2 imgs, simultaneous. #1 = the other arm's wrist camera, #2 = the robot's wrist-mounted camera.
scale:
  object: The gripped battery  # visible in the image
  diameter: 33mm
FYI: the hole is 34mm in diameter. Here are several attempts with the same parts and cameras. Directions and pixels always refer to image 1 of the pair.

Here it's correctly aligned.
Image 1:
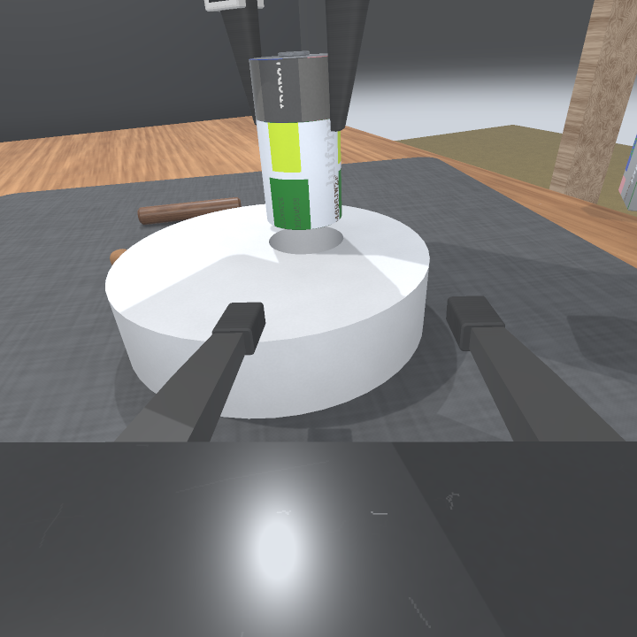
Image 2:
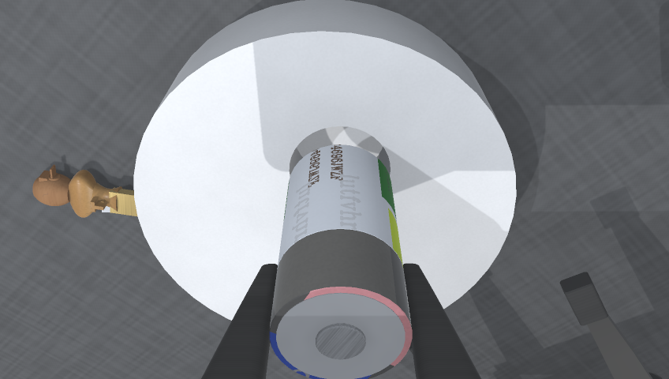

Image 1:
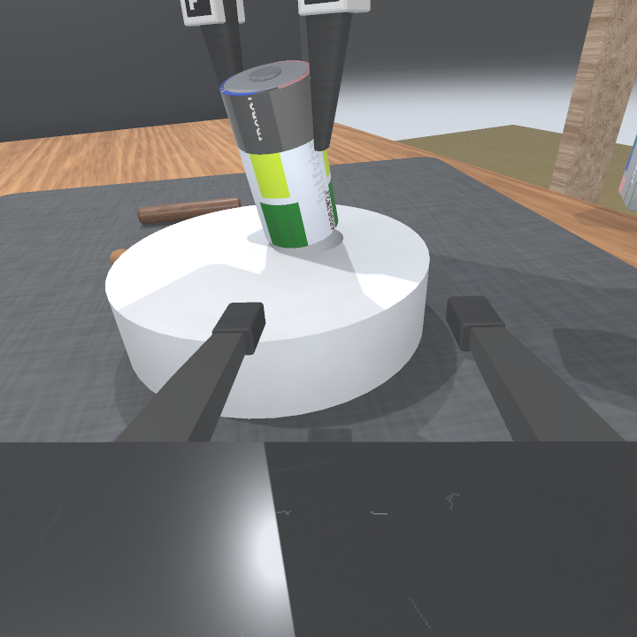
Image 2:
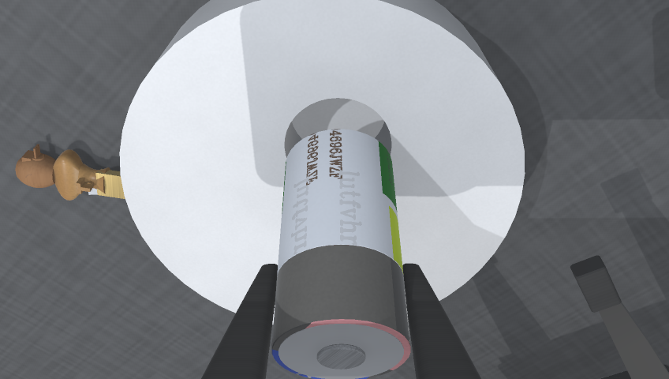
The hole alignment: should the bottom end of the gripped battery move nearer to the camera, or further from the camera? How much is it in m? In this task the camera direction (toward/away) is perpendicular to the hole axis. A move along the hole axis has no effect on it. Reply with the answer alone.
Further, 0.0027 m

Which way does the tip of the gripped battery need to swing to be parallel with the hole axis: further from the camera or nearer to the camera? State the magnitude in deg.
Nearer, 11 degrees

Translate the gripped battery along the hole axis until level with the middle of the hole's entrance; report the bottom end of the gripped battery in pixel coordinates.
(302, 241)

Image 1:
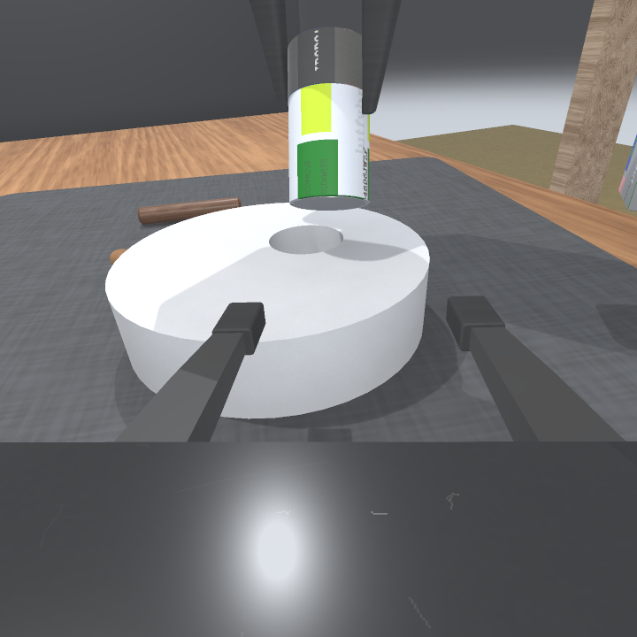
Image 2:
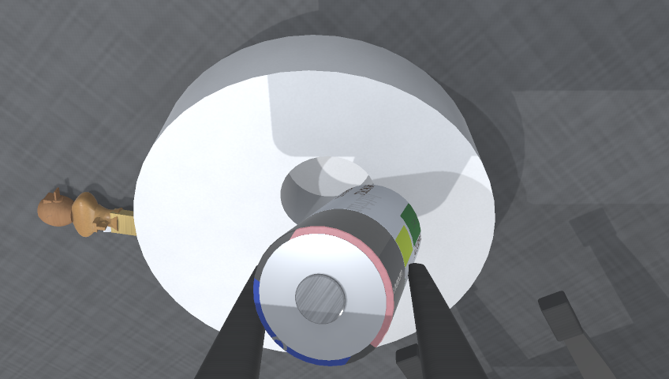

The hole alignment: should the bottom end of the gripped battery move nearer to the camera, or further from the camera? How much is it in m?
Further, 0.0096 m

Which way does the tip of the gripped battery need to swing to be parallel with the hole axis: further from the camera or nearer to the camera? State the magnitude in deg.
Further, 28 degrees

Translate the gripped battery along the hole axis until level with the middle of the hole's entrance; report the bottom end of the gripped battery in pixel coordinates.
(330, 245)

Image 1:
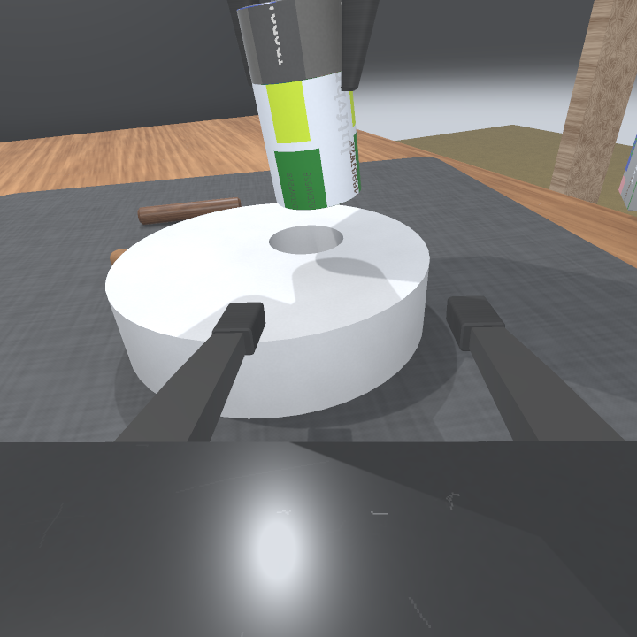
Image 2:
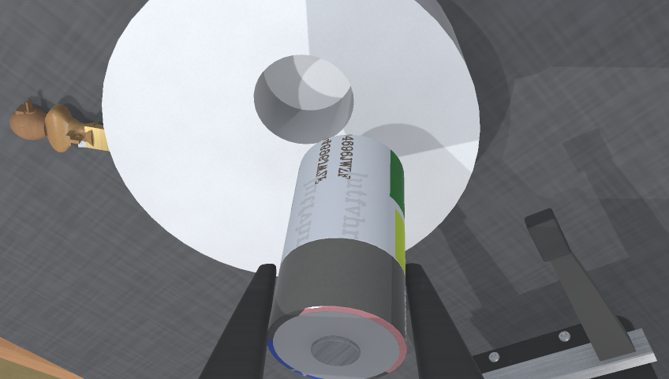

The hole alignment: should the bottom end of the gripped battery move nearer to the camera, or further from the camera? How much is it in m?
Further, 0.0192 m

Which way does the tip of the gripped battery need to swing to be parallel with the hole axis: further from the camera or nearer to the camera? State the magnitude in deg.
Nearer, 3 degrees

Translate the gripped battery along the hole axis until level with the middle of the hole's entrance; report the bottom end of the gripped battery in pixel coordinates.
(321, 255)
